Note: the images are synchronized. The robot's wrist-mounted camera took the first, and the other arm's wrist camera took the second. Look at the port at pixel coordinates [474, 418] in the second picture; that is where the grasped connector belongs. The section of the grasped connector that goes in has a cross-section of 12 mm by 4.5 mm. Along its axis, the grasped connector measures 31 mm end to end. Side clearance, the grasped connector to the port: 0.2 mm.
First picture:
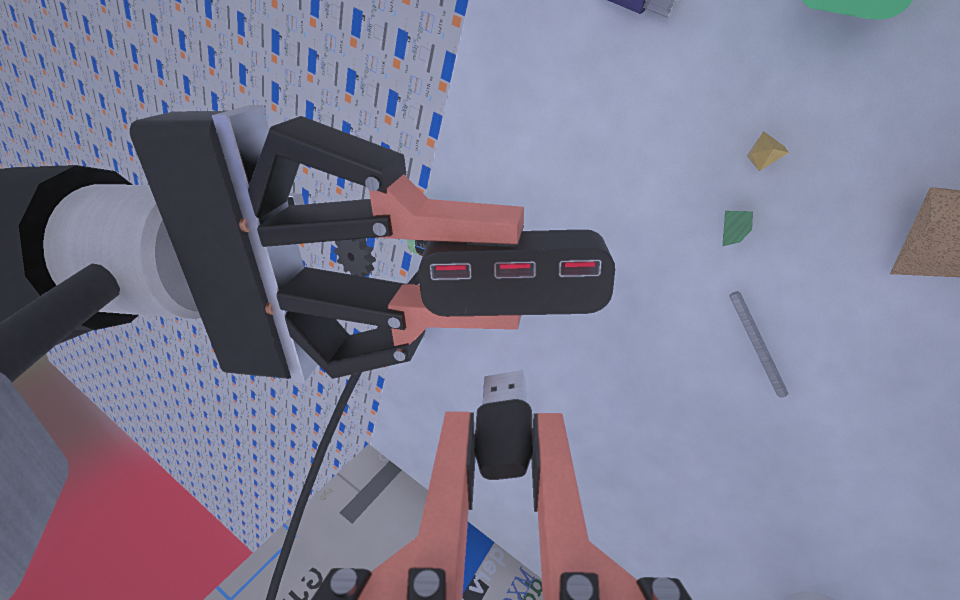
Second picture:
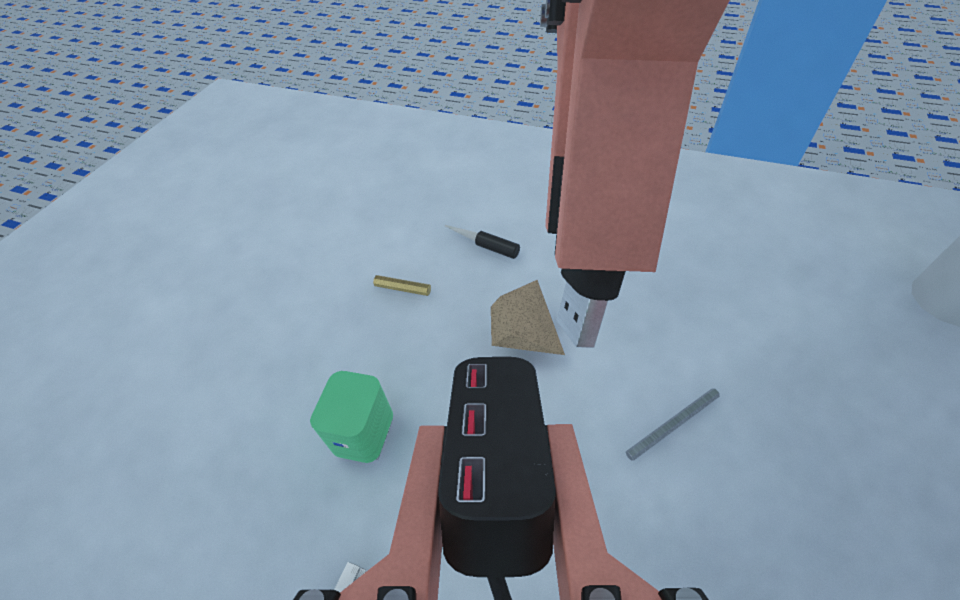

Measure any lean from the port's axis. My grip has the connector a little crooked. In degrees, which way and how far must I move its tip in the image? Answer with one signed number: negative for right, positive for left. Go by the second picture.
-10.7°
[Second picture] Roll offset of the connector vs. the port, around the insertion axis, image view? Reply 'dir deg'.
ccw 14.4
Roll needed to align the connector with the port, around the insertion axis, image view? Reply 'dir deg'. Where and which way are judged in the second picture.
cw 14.4
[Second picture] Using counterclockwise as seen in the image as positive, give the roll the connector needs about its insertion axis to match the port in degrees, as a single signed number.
-14.4
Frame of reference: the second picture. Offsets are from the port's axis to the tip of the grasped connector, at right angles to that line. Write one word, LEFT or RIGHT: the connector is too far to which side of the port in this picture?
RIGHT
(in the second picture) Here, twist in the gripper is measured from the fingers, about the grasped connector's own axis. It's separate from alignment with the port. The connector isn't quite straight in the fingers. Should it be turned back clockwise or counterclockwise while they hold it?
It should be turned back clockwise, 15.8 degrees.
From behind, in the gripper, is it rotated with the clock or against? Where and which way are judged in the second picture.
against
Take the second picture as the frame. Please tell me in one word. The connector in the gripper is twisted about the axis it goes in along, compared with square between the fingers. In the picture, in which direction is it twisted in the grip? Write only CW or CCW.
CCW
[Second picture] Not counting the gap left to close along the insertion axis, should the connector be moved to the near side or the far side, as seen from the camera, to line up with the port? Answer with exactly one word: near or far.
far
